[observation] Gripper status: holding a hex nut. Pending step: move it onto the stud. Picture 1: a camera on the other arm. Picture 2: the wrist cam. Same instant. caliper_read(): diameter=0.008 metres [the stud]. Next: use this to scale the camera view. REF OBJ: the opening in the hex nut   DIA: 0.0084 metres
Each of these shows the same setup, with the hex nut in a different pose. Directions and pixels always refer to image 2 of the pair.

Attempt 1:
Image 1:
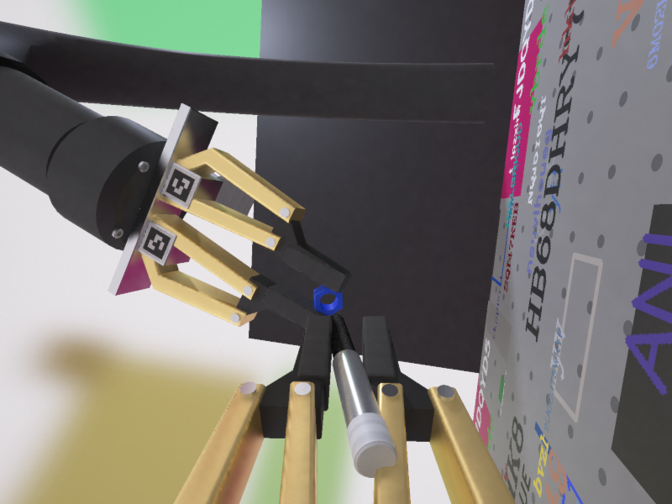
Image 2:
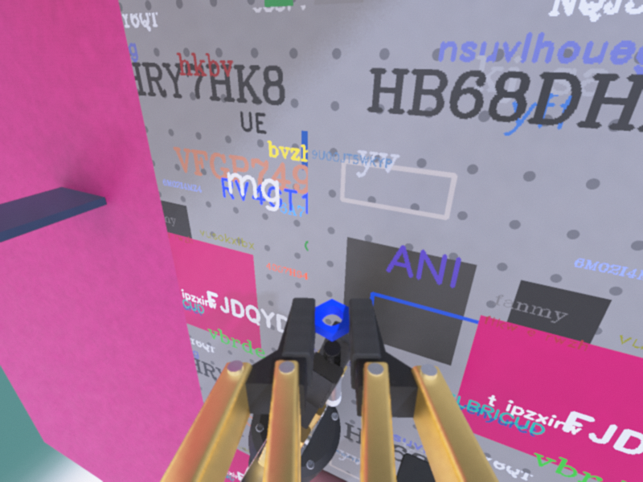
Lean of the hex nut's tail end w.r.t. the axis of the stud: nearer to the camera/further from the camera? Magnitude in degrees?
0.1° nearer
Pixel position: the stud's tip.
(332, 347)
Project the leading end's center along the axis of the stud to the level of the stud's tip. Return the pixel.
(332, 347)
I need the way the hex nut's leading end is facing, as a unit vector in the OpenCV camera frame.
[0.03, 0.66, 0.75]

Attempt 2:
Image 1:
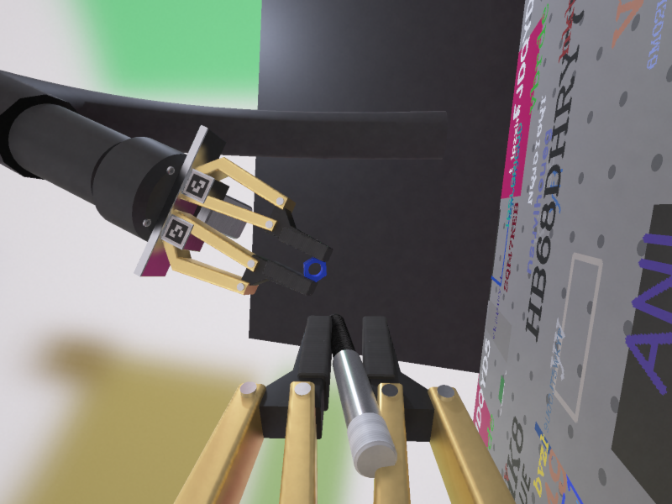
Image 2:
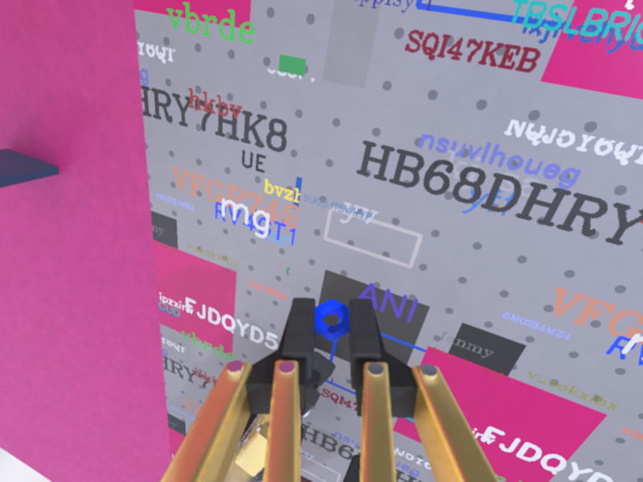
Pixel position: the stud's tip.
(313, 376)
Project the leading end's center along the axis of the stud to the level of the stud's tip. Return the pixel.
(313, 381)
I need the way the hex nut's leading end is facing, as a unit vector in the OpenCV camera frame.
[0.03, 0.66, 0.75]

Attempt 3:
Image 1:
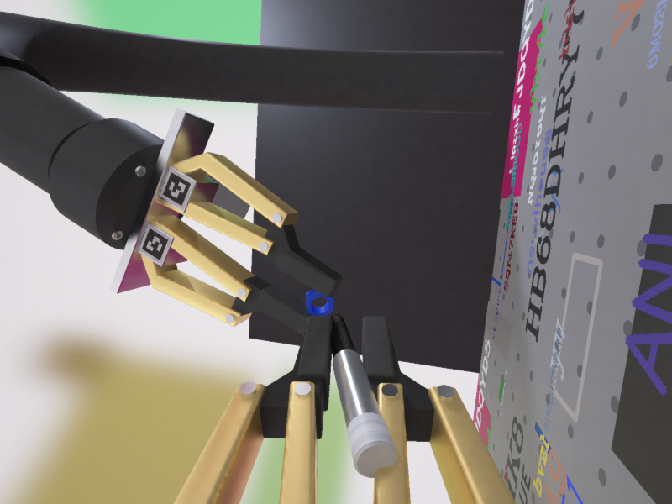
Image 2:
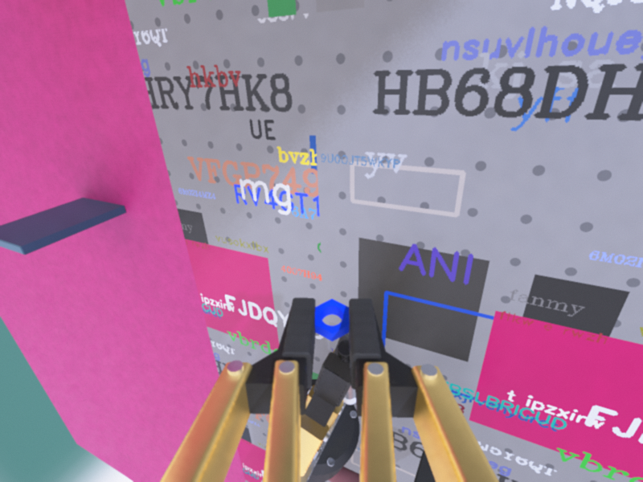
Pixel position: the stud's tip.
(346, 347)
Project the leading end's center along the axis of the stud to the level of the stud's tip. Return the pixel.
(335, 351)
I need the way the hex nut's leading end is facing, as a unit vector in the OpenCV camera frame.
[0.03, 0.66, 0.75]
